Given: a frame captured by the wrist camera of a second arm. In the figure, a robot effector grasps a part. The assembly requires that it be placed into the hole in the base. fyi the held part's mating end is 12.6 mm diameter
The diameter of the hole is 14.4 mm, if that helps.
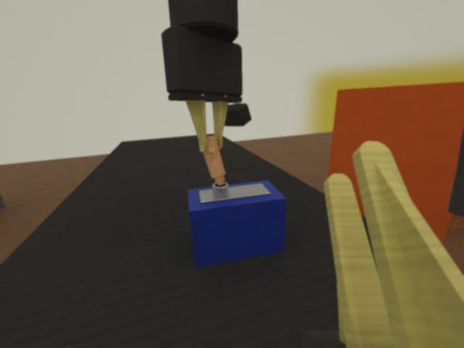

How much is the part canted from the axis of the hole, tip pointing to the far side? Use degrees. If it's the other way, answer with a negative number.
-20
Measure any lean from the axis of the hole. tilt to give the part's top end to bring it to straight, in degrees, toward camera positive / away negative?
+20°
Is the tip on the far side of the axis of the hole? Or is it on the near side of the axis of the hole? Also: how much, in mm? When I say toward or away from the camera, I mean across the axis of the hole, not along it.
Can't tell exactly from this view: probably between 15.0 mm to the near side and 0.0 mm. I'd look again from closer, or from another side.
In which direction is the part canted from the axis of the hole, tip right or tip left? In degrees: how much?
Right, 14 degrees
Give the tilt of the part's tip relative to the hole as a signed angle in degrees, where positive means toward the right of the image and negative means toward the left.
+14°
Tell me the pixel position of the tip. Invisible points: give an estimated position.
(221, 184)
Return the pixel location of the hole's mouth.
(220, 184)
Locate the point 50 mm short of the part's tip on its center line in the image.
(209, 147)
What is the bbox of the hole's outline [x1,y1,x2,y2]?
[214, 182, 225, 186]
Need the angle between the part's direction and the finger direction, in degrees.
21 degrees
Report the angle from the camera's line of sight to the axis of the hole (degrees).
68 degrees
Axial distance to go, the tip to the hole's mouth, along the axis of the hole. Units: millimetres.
3.7 mm
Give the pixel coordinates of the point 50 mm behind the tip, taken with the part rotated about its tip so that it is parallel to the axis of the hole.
(219, 146)
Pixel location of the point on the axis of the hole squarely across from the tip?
(220, 182)
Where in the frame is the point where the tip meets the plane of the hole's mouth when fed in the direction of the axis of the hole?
(221, 187)
